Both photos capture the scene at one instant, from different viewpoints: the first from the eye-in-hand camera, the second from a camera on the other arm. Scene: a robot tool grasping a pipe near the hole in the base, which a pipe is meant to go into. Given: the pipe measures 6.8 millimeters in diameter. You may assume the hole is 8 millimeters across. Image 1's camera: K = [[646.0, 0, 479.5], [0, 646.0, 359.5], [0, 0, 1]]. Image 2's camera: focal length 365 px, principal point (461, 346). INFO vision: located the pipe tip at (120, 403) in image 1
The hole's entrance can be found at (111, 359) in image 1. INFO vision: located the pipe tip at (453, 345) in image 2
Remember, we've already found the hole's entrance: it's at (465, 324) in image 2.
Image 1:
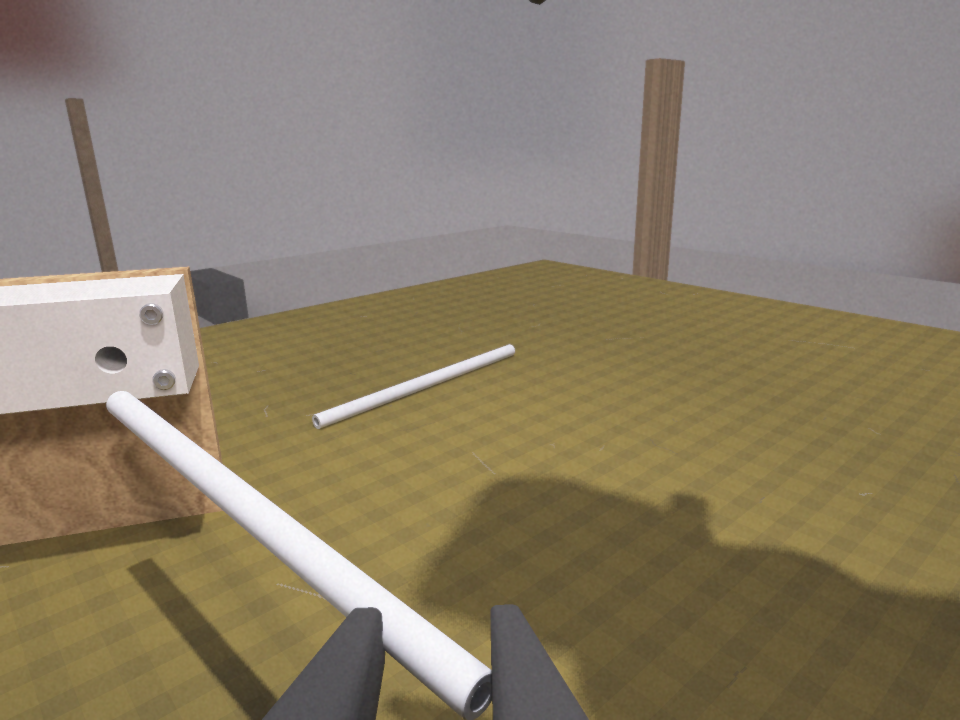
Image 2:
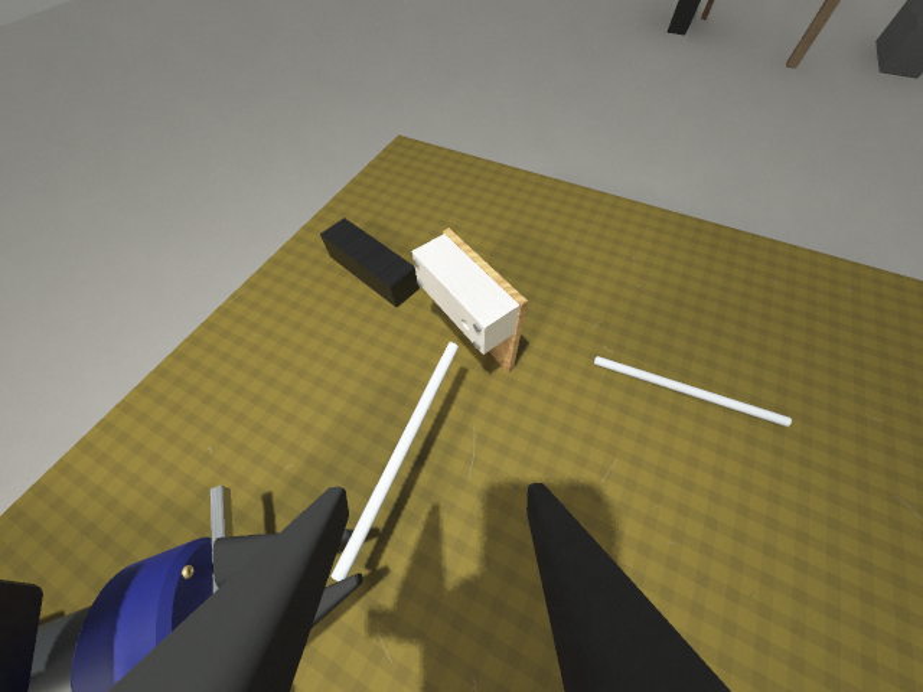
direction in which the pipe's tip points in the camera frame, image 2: [0.39, -0.81, 0.44]
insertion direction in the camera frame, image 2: [0.80, -0.53, 0.29]

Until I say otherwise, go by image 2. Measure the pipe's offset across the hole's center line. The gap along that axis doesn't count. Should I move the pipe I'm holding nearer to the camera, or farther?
I should move it nearer.
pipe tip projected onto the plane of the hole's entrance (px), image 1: (130, 387)
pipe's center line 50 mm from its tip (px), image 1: (201, 469)

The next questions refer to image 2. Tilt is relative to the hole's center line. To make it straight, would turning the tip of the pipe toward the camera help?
Yes

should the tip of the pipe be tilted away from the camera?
no
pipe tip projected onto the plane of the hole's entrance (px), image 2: (468, 335)
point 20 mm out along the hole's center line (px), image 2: (439, 341)

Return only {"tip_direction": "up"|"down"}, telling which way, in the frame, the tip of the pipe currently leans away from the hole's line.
{"tip_direction": "up"}

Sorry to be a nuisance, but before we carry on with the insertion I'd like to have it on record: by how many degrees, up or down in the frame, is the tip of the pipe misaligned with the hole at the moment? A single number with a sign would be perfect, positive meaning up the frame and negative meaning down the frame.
+27°
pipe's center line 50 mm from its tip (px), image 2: (418, 416)
